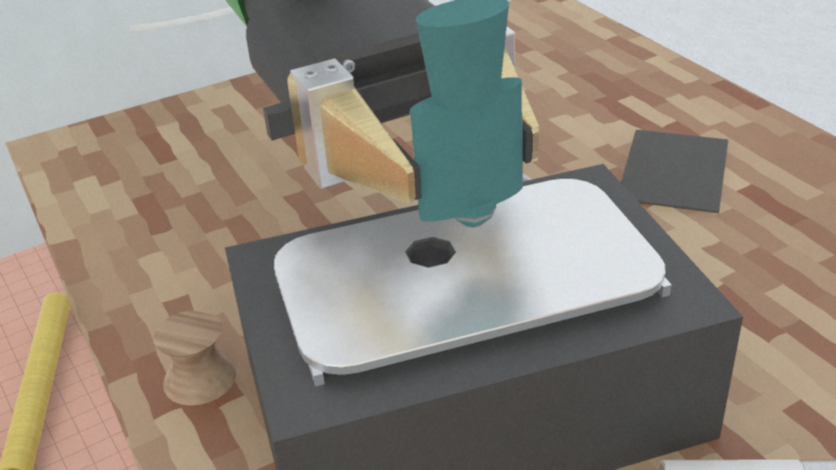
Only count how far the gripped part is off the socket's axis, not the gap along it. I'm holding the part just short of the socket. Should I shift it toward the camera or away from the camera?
I should shift it away from the camera.
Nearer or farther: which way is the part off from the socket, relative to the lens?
Nearer
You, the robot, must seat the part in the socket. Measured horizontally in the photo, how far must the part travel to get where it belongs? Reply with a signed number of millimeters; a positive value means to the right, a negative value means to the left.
-16 mm
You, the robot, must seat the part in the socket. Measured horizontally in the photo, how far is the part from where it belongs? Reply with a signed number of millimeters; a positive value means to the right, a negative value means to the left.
+16 mm
